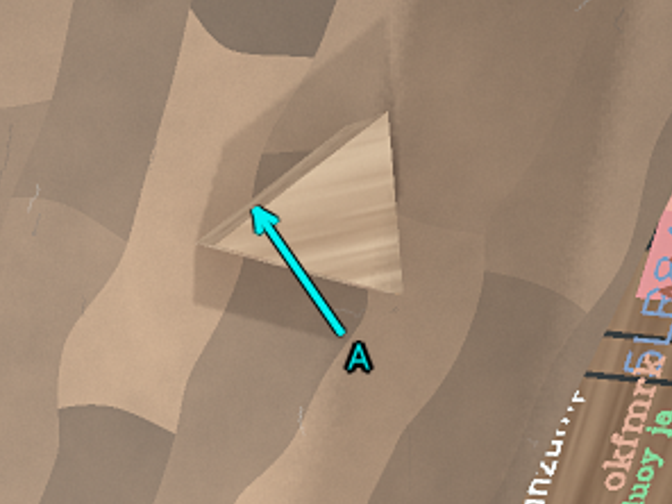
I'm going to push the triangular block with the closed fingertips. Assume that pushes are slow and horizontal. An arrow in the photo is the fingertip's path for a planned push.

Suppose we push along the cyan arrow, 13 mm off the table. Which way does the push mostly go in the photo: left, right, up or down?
up

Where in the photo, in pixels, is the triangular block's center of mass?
[316, 220]

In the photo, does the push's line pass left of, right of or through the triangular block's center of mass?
Left of it

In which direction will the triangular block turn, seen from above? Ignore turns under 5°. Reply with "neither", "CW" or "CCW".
CW
